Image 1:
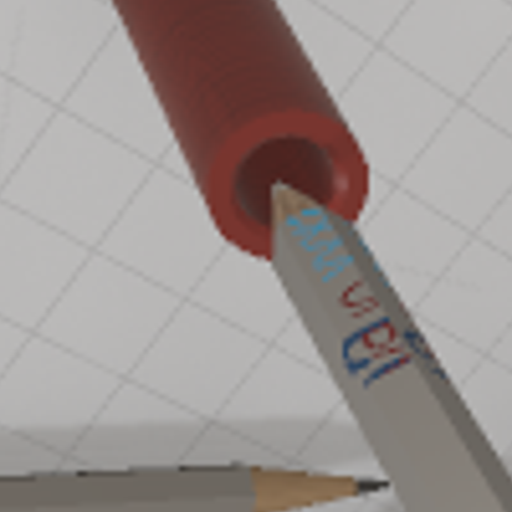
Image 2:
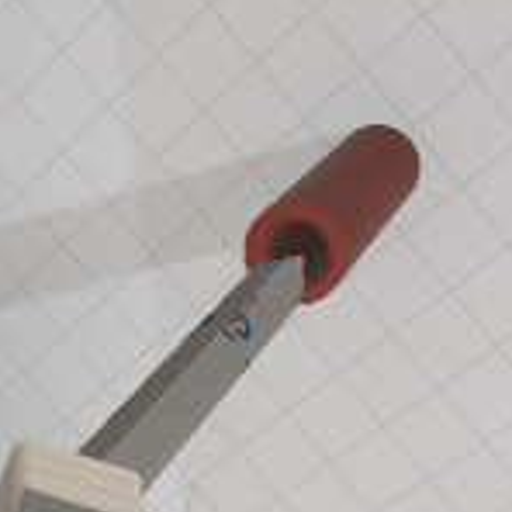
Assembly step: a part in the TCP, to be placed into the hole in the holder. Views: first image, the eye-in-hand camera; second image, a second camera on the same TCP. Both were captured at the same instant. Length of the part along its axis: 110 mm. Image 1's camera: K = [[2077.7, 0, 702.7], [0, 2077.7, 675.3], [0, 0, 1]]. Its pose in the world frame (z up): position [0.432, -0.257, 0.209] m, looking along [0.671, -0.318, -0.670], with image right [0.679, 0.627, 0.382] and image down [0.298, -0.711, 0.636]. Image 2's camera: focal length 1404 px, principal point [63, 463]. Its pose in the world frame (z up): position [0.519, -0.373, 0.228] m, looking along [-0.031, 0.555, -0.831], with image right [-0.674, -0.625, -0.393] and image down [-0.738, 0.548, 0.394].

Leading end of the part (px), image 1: [278, 186]
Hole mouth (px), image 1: [289, 187]
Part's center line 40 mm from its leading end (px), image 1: [423, 435]
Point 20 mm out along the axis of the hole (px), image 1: [353, 310]
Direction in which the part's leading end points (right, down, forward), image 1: [-0.40, -0.60, 0.69]
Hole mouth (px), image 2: [294, 254]
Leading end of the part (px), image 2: [300, 258]
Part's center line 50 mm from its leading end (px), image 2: [167, 409]
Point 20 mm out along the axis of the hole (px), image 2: [251, 299]
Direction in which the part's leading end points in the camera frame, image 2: [0.41, -0.43, 0.81]
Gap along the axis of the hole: 0.2 mm
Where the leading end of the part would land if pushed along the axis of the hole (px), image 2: [301, 258]
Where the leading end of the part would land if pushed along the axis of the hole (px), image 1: [278, 185]

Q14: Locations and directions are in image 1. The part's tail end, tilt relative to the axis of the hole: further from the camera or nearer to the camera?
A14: Nearer

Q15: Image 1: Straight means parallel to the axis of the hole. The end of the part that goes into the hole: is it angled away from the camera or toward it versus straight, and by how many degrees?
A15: Away from the camera, 2°

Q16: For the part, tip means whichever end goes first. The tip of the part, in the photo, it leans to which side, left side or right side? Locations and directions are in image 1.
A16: left
